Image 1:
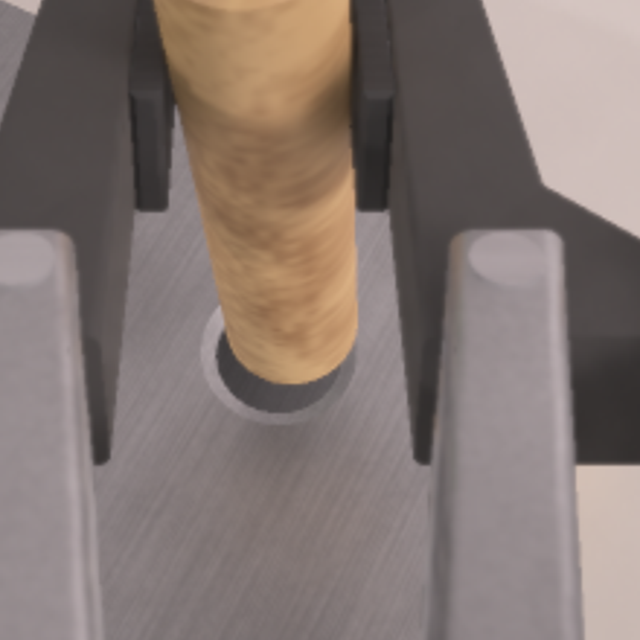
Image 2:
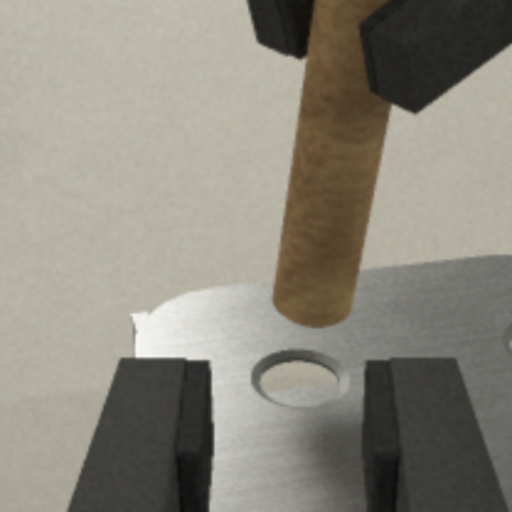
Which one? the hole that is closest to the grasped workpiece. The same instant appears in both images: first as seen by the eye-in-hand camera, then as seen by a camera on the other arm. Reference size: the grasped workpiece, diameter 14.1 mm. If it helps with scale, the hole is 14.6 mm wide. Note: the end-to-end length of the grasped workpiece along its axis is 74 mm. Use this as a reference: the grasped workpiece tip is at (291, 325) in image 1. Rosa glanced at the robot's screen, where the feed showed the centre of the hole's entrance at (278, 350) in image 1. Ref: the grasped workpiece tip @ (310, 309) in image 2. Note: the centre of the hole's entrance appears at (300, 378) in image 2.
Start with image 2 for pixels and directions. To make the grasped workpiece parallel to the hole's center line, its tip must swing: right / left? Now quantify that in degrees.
5.2 degrees right
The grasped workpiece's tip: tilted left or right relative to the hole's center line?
Left
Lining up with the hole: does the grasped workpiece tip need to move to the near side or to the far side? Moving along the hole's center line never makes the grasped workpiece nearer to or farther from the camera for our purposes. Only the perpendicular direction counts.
Near side
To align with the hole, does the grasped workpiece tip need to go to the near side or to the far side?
Near side
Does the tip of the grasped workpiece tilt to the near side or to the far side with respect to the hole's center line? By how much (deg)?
0.2 degrees to the near side
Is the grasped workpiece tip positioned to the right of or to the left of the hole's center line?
Right
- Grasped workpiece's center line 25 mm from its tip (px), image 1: (279, 224)
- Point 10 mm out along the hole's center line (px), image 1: (279, 311)
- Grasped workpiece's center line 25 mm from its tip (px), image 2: (332, 182)
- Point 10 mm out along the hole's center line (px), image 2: (302, 333)
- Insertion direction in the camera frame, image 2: [-0.04, 0.77, 0.64]
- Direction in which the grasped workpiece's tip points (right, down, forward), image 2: [-0.13, 0.76, 0.63]
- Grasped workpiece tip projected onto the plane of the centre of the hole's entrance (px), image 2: (307, 368)
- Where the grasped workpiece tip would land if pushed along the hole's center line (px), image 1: (290, 375)
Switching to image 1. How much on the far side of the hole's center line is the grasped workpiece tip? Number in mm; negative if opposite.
-3
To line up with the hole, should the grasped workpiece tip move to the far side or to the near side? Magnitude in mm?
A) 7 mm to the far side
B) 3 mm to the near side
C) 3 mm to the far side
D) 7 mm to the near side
C
